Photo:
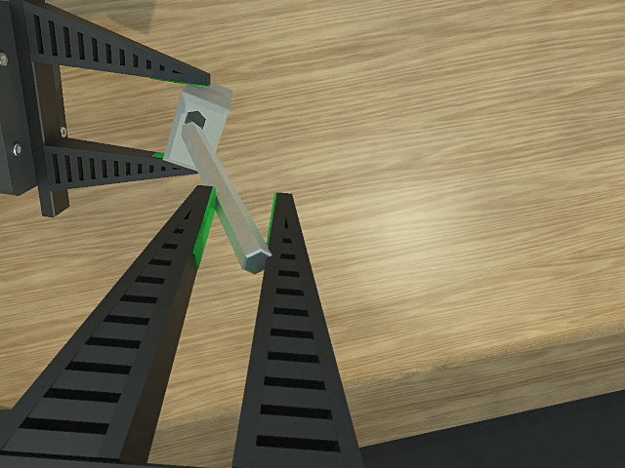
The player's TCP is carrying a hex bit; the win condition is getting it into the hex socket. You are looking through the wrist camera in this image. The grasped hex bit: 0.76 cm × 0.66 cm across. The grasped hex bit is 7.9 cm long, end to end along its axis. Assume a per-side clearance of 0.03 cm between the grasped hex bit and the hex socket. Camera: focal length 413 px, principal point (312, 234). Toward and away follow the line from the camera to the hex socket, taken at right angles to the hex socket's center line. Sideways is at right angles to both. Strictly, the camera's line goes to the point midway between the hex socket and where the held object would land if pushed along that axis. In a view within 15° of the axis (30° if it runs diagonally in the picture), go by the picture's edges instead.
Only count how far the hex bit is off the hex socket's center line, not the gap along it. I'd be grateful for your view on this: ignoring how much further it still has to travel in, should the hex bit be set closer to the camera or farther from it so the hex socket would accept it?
closer
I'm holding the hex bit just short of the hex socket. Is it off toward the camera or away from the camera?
It's off away from the camera.
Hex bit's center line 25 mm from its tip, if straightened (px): (181, 152)
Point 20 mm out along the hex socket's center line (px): (188, 135)
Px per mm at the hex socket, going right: 2.8
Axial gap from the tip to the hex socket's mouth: 0.98 cm
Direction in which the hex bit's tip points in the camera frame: [-0.41, -0.56, 0.72]
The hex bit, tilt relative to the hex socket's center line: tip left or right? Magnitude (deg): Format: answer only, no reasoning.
18° left
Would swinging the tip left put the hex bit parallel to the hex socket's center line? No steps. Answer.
No
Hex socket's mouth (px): (195, 120)
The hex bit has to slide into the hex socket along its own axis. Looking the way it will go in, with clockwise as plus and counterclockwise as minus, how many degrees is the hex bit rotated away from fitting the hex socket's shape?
-9°
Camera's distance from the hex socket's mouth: 17.0 cm
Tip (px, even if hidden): (190, 131)
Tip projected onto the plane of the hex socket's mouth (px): (193, 124)
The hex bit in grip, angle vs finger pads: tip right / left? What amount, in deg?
26° left
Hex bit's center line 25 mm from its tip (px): (205, 160)
